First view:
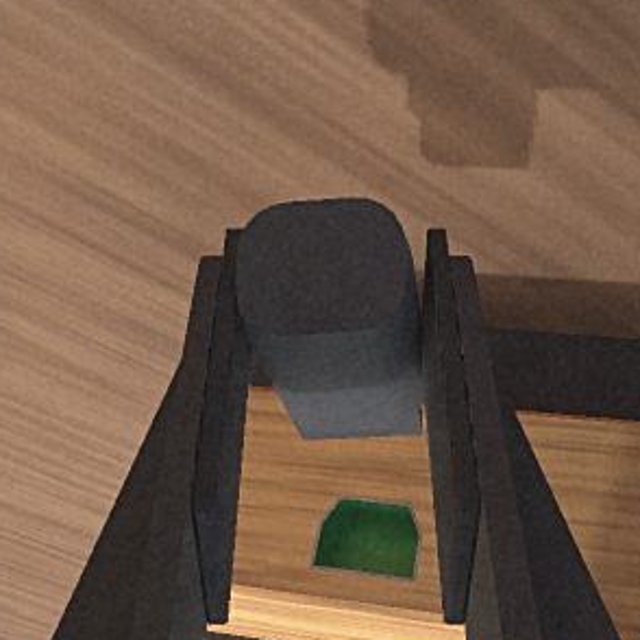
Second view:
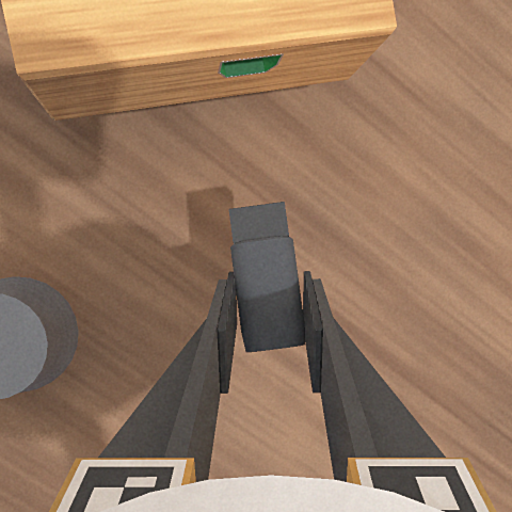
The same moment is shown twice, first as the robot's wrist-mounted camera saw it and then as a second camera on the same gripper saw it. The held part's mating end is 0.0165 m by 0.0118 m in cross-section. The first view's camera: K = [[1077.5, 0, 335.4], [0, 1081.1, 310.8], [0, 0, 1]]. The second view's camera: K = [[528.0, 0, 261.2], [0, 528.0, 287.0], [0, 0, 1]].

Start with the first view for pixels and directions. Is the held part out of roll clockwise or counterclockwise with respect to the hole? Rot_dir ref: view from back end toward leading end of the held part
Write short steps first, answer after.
Across its leading end, its midline runs from (302, 400) to (421, 393)
Matched to the hole, that would run from (303, 389) to (420, 404)
So it's rolled about 10° counterclockwise
Answer: counterclockwise

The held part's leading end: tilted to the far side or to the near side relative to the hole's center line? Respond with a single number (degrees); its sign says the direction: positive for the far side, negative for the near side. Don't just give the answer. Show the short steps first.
If it were straight, the held part would be seen about 28° from end-on
It's seen about 20° from end-on
Its back end leans 28 - 20 = 8° to the near side, so its leading end points to the far side
Answer: 8

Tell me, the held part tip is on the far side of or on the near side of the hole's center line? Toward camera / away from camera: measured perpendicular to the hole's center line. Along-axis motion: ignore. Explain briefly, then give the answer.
The first view: leading end at (361, 397), hole at (368, 536)
The second view: leading end at (257, 209), hole at (248, 66)
Let g be the gap along the axis, d the offset away from the first view's camera, and s the offset to the right in the first view
s ≈ 6.8 mm
In the first view it looks 17.6 mm out along the axis: 0.37 g + 0.93 d - 0.05 s = 17.6
In the second view it looks 39.6 mm out along the axis: 0.95 g + 0.3 d + 0.1 s = 39.6
Solving: g = 39.9 mm, d = 3.4 mm
Answer: far side
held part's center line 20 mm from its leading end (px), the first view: (345, 344)
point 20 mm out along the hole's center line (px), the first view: (348, 491)
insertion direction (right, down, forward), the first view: [0.18, 0.52, 0.84]
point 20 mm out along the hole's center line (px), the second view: (261, 136)
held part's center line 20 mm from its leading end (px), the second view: (265, 274)
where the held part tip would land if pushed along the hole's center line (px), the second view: (232, 76)
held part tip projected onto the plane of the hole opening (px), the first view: (399, 503)

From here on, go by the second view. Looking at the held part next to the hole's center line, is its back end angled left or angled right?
left

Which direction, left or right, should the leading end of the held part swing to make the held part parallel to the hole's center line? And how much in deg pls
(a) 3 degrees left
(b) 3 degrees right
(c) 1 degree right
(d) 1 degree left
a

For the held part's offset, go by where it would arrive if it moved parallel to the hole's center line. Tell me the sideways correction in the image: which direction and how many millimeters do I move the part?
Right, 5.3 mm
